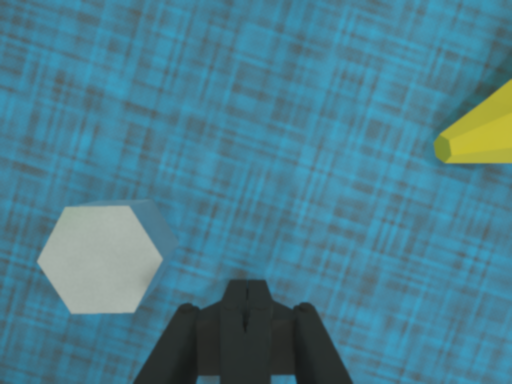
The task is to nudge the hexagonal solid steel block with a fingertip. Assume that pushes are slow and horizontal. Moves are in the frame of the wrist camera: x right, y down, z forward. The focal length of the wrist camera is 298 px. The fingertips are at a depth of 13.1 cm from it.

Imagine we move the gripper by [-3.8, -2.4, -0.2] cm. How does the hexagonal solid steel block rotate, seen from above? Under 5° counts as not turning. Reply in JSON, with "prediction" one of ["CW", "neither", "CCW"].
{"prediction": "CCW"}

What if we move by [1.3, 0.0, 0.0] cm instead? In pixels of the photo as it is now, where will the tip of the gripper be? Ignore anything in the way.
[278, 301]
